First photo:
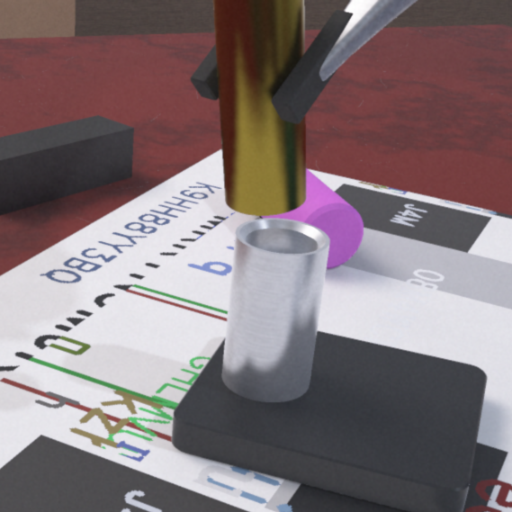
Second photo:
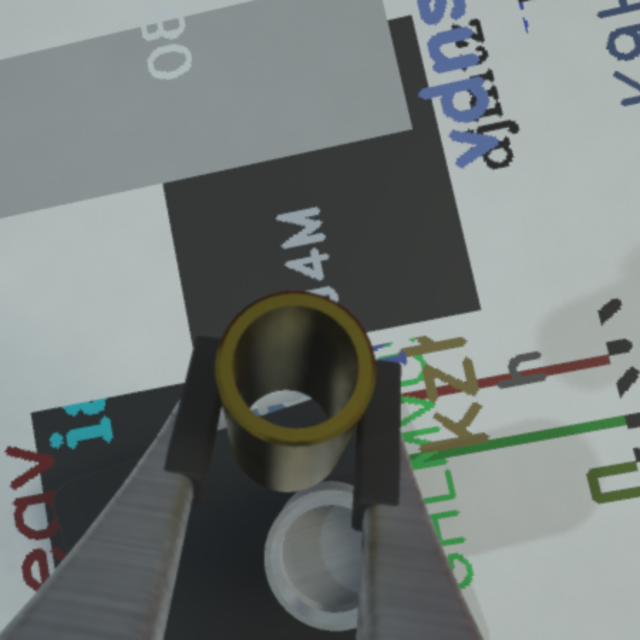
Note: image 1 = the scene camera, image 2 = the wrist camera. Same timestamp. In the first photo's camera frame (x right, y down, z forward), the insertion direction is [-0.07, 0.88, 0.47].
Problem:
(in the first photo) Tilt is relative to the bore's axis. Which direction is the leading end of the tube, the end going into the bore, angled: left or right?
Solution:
right
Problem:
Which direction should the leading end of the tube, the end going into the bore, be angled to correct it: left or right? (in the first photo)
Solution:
left
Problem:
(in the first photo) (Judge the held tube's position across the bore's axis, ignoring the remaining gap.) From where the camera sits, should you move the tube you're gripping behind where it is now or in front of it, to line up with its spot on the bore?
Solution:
Behind
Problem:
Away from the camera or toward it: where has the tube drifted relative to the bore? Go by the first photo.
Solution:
Toward it
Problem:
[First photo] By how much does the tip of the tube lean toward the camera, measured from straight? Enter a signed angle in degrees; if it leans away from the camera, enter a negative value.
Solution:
-6°
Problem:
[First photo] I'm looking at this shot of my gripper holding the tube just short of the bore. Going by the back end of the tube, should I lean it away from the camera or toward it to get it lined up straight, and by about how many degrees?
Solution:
Away from the camera, 6°
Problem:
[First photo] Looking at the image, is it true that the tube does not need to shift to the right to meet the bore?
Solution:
No
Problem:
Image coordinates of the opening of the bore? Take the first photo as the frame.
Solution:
(282, 236)
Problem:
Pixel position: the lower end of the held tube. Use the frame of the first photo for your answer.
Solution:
(265, 197)
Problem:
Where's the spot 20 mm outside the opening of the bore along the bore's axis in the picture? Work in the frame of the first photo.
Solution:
(290, 172)
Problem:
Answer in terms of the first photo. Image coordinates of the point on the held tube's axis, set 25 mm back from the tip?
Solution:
(262, 108)
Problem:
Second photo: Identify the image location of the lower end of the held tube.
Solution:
(286, 434)
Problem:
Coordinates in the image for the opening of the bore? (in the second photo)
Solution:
(332, 559)
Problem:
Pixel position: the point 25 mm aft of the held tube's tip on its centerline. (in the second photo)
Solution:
(289, 410)
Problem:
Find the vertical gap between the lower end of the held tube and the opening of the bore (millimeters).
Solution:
21.4
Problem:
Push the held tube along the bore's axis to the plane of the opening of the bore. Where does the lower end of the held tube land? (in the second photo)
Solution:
(290, 435)
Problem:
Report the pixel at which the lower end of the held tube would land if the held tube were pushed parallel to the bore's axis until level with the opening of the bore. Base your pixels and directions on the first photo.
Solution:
(257, 269)
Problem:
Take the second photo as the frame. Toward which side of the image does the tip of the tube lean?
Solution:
Left
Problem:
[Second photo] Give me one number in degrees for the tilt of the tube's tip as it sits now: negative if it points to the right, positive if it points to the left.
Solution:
+4°
